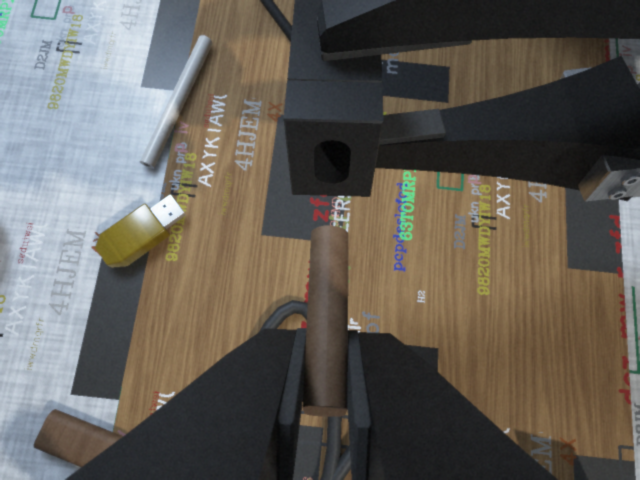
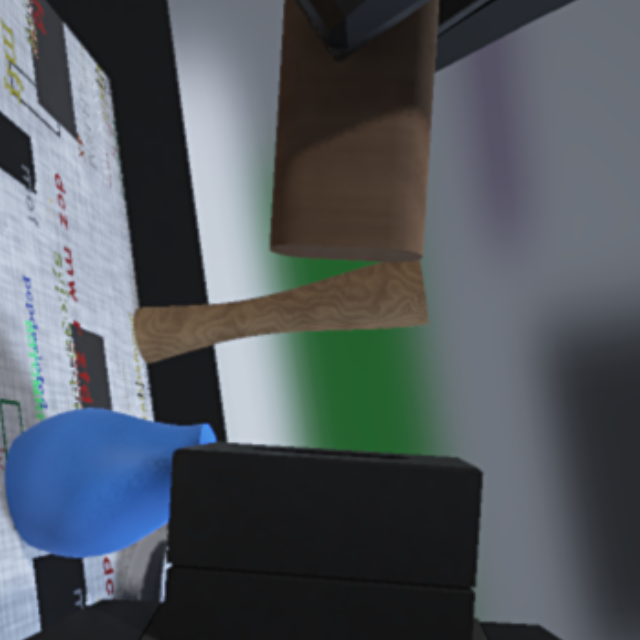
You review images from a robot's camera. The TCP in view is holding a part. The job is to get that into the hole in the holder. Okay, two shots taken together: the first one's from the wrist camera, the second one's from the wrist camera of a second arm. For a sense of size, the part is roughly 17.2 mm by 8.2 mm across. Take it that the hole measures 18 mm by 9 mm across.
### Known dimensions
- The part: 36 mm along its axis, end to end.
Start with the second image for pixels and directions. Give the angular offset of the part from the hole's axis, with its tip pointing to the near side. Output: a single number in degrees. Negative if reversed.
0
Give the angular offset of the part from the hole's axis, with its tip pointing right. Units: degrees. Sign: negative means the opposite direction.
0
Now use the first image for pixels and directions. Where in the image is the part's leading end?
(329,243)
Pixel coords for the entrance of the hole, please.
(332,163)
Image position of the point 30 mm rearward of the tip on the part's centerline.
(325,379)
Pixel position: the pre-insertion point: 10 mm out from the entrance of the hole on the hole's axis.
(330,197)
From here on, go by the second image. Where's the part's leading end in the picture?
(345,253)
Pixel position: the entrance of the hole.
(331,453)
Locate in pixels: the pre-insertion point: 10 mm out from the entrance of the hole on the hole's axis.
(337,364)
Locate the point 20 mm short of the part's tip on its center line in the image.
(356,73)
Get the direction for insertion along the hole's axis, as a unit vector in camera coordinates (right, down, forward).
[-0.06, 1.00, 0.02]
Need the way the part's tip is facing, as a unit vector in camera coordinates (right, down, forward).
[-0.06, 1.00, 0.02]
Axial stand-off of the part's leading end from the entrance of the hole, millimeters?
22.5 mm
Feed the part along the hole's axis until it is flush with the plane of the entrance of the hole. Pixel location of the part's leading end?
(333,453)
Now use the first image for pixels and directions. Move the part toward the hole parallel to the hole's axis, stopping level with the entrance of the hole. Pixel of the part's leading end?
(332,162)
